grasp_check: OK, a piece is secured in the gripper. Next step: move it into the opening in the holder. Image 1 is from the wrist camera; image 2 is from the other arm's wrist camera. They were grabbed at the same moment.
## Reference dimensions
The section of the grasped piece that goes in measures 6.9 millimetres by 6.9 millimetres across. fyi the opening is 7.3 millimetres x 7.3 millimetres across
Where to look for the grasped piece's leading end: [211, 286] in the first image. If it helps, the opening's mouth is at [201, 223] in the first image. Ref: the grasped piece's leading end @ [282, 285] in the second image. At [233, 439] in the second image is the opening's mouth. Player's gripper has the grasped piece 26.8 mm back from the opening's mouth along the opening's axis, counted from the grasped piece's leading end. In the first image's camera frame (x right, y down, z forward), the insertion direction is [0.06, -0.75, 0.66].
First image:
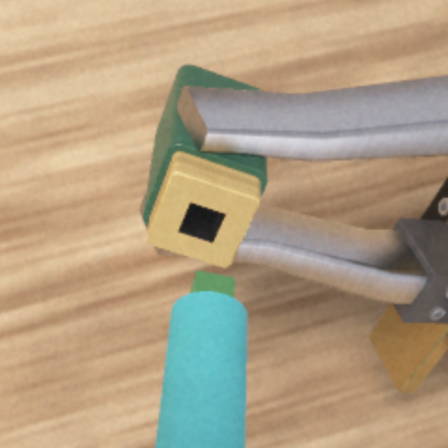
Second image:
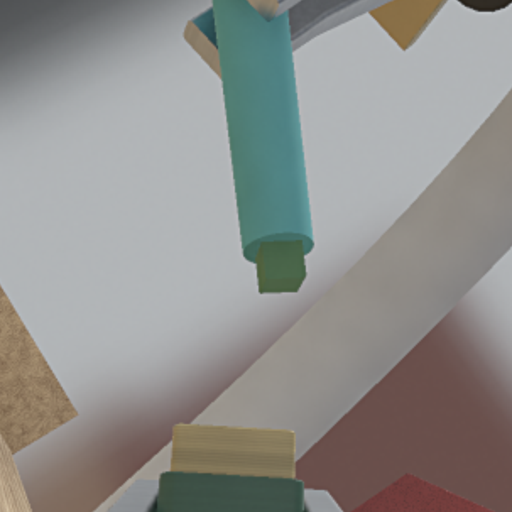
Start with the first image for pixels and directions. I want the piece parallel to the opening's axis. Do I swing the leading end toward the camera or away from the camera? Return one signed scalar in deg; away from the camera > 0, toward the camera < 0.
+8.9

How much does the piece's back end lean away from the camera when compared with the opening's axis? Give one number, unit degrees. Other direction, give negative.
+8.9

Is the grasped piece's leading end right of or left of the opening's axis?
Right

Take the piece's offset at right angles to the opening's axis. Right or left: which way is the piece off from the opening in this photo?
It's off to the right.

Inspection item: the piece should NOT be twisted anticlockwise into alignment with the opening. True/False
True

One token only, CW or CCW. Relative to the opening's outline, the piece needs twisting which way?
CW

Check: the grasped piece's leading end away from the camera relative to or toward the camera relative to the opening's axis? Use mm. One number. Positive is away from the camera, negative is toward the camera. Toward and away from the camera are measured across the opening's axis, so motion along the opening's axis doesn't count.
-6

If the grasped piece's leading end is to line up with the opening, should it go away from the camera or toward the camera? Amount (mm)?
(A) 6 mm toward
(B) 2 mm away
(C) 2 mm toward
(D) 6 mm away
D
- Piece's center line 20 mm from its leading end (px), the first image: [205, 378]
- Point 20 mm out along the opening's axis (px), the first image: [196, 287]
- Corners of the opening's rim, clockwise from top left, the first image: [190, 202], [225, 214], [212, 242], [178, 231]
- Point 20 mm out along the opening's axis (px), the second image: [240, 323]
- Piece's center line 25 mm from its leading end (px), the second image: [266, 152]
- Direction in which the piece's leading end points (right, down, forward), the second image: [0.09, 0.96, -0.25]
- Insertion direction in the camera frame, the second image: [-0.06, 0.96, -0.29]
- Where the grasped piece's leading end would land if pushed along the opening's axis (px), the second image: [276, 441]
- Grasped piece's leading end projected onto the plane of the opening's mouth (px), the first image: [217, 197]
